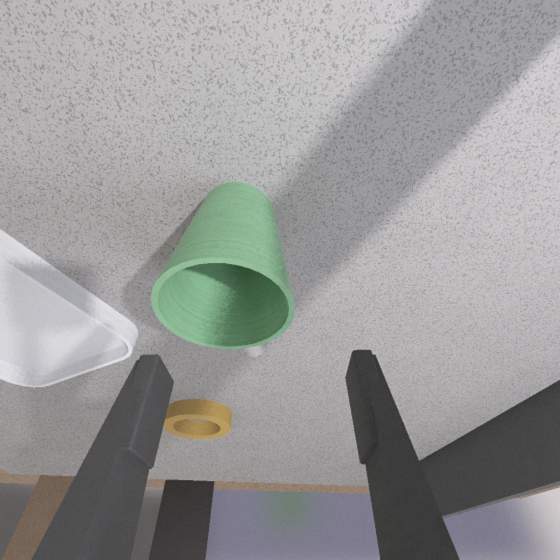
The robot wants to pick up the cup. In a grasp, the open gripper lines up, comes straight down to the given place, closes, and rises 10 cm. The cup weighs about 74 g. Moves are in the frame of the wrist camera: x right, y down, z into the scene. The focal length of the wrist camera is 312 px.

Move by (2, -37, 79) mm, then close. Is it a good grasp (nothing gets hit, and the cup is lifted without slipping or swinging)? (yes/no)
yes

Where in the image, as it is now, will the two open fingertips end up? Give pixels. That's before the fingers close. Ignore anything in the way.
(216, 272) and (323, 270)

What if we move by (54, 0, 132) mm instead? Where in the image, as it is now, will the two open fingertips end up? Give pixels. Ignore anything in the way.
(295, 321) and (380, 319)

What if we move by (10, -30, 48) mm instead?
(220, 285) and (347, 282)
